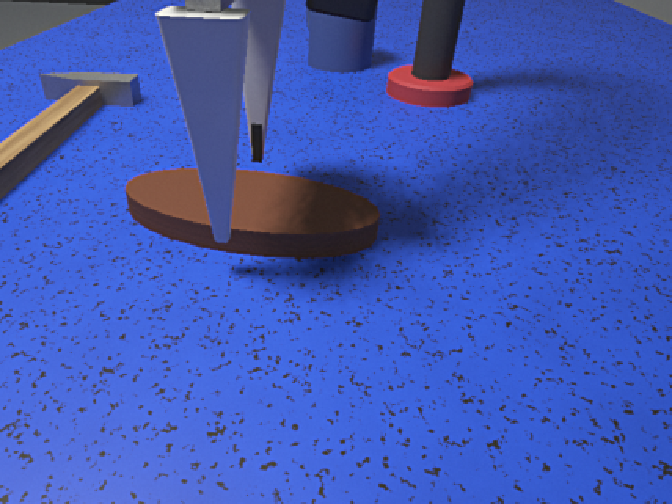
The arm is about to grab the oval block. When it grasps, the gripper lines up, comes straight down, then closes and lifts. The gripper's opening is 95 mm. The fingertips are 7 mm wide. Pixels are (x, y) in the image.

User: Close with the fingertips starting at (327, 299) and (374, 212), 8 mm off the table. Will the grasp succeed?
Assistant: No
